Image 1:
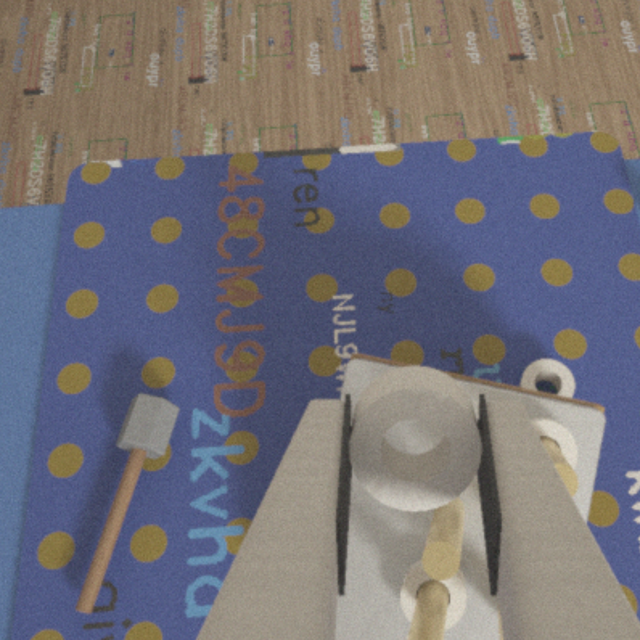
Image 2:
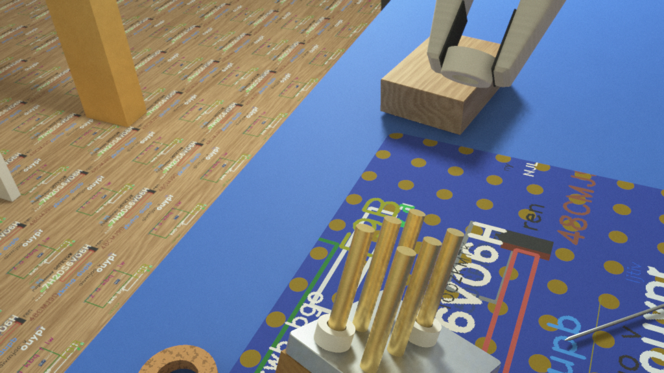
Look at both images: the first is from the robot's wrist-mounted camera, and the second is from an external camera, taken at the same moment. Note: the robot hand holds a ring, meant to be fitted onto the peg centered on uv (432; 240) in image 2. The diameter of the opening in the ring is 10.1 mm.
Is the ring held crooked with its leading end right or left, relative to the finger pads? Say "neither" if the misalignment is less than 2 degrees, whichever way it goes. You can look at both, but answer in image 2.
neither
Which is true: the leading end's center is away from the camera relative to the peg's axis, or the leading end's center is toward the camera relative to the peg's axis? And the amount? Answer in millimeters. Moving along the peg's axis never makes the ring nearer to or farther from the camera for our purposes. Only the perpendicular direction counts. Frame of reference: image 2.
toward, 38.7 mm
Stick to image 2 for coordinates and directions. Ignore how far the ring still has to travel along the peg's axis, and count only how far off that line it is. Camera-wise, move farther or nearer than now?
Farther
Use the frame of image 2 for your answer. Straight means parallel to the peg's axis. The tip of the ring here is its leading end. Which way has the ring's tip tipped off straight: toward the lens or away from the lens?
Toward the lens, by 19°.
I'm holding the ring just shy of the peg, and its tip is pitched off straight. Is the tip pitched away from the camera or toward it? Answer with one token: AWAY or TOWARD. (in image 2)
TOWARD
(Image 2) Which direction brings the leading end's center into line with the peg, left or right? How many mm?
right, 8.4 mm
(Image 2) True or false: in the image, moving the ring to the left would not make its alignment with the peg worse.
False
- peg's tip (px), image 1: [441, 560]
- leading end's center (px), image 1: [414, 423]
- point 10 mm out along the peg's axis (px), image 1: [439, 571]
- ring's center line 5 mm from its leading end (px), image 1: [414, 437]
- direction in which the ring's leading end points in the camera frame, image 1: [0.00, -0.21, 0.98]
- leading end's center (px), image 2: [465, 79]
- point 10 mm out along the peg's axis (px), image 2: [439, 222]
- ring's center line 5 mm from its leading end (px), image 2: [469, 66]
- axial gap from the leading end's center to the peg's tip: 81.4 mm
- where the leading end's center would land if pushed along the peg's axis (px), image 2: [403, 267]
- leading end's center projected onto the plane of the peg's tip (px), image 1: [438, 391]
